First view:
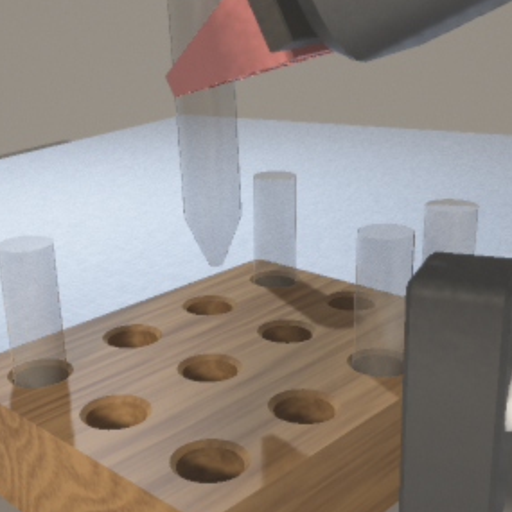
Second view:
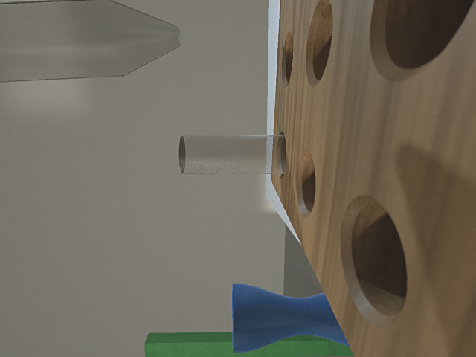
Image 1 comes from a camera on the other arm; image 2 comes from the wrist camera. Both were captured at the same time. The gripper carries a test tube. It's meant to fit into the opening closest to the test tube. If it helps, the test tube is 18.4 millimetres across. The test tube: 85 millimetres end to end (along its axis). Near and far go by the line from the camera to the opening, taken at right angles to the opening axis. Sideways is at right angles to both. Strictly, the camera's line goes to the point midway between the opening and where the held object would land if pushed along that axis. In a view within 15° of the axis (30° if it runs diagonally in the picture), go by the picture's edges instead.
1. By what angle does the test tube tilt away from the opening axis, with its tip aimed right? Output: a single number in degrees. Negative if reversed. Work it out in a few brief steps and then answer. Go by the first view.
Tip at (216, 264)
50 mm back along its center line: (206, 111)
If it were straight, that would be at (210, 109)
The difference has a component of 4.7 px left
At about 3.29 px/mm, that's 4.7 / 3.29 = 1.4 mm
Its tail end leans asin(1.4 / 50) = 2° that way, so its tip points right
So: 2
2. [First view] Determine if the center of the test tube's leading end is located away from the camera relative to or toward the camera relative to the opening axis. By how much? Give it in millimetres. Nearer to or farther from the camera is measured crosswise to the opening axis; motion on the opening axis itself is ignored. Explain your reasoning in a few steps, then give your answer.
The first view: tip at (216, 264), opening at (209, 367)
The second view: tip at (179, 36), opening at (317, 44)
Let g be the gap along the axis, d the offset away from the first view's camera, and s the offset to the right in the first view
s ≈ 3.3 mm
In the first view it looks 33.6 mm out along the axis: 0.9 g + 0.44 d = 33.6
In the second view it looks -1.6 mm across the axis (down is positive): -0.58 d - 0.81 s = -1.6
Solving: g = 38.2 mm, d = -1.8 mm
So: 1.8 mm toward
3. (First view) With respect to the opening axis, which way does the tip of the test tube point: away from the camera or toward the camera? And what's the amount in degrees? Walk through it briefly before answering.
If it were straight, the test tube would be seen about 71° from end-on
It's seen about 68° from end-on
Its tail end leans 71 - 68 = 3° toward the camera, so its tip points away from the camera
So: 3 degrees away
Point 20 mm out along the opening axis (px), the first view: (207, 314)
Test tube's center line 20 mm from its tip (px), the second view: (103, 39)
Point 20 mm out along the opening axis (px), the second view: (246, 43)
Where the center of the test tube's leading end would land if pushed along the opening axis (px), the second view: (322, 38)
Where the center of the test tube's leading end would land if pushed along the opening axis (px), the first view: (219, 369)
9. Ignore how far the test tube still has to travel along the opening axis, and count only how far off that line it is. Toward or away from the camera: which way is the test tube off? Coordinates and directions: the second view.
Toward the camera
